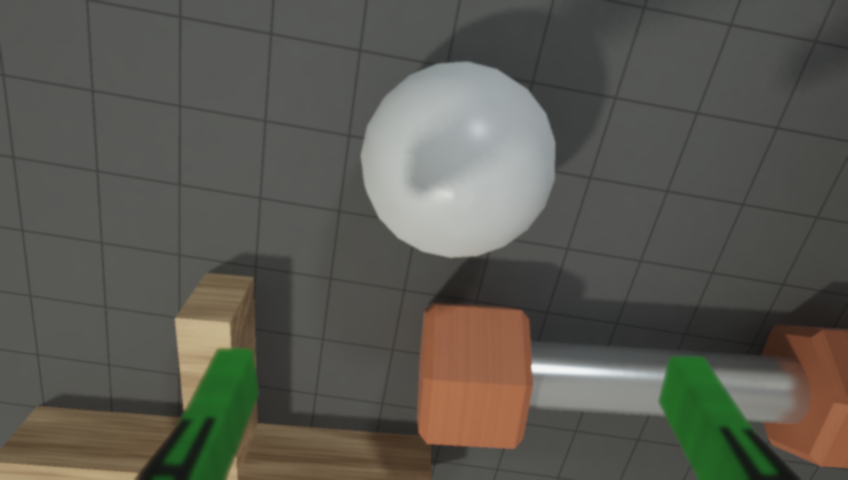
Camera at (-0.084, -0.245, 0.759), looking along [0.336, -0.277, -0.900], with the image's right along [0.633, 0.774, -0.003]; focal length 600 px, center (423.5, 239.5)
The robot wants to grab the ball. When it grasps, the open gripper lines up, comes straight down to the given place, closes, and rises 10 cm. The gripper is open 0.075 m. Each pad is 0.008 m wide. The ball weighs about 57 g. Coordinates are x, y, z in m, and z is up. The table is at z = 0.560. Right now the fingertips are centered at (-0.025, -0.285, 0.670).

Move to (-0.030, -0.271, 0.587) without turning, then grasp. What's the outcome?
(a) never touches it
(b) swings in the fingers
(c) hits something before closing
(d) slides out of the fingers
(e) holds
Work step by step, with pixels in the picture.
Open fingertips: (346, 163) and (596, 168)
Their height above the table: 0.027 m
Way in: clear.
The fingers overlap it by 0.029 m from their tips.
Width at the pads: 0.057 m
Once gripped, the pads press on it head-on.
Weight: about 57 g
Center of mass: (457, 161), 0.002 m horizontally from the middle of where it's gripped
The pads can hold that.
Answer: e
